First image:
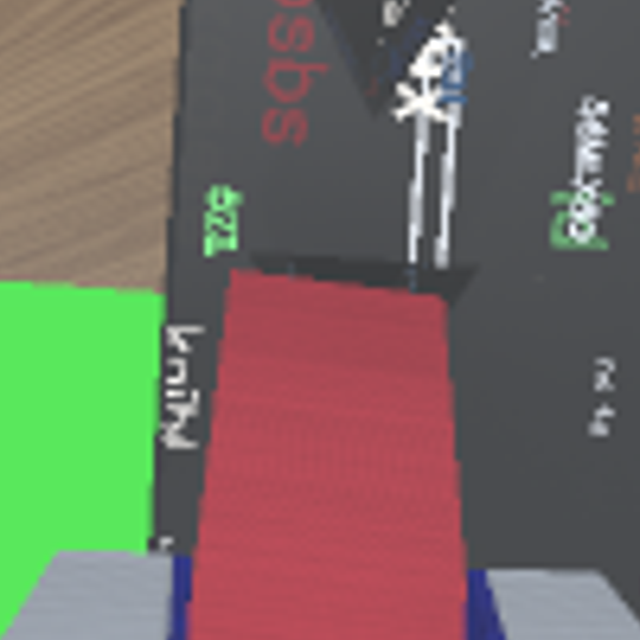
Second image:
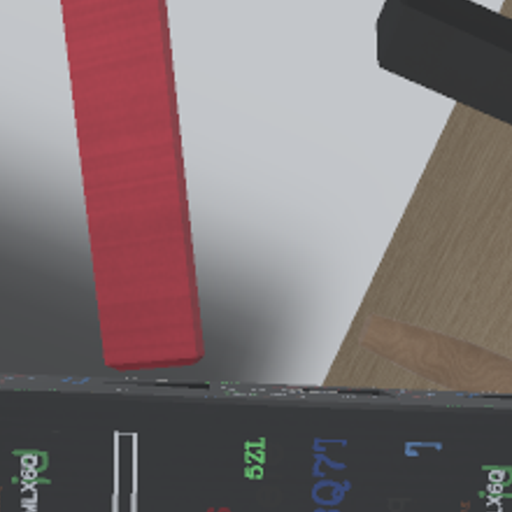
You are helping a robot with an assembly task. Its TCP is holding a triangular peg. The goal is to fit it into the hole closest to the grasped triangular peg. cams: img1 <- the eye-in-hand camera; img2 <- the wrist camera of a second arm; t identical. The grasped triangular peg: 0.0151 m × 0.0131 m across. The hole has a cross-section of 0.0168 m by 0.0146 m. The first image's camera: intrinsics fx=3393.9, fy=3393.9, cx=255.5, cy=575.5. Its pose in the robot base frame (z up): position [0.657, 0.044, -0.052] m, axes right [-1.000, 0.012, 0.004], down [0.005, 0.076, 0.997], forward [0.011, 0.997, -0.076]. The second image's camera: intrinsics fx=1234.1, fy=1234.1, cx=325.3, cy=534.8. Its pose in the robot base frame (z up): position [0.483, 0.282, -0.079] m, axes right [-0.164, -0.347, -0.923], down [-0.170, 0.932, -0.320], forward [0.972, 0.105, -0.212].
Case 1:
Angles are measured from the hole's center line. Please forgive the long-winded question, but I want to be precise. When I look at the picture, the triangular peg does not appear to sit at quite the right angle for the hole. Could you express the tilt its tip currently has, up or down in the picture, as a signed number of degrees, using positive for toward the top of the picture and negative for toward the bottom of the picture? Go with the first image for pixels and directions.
+8°

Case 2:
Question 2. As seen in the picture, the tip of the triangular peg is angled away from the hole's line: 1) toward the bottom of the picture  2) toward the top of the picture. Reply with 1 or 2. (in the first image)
2

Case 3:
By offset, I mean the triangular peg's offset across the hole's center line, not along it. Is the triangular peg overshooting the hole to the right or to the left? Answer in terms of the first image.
left

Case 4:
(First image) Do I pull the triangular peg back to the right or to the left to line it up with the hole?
right

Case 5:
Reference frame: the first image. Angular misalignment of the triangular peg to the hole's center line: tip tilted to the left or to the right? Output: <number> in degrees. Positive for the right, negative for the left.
1

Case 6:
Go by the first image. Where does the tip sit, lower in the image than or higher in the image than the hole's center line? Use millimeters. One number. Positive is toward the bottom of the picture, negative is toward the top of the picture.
0.5

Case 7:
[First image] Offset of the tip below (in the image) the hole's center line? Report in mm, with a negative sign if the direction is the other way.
0.5
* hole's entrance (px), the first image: [359, 325]
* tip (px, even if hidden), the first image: [328, 337]
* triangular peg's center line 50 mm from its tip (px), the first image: [322, 597]
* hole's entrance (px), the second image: [173, 384]
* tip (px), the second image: [169, 366]
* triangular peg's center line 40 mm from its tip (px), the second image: [135, 59]
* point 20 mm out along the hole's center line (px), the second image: [176, 233]
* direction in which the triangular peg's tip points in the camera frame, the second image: [0.09, 0.98, 0.17]
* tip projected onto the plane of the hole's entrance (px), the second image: [169, 383]
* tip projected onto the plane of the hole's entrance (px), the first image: [328, 331]
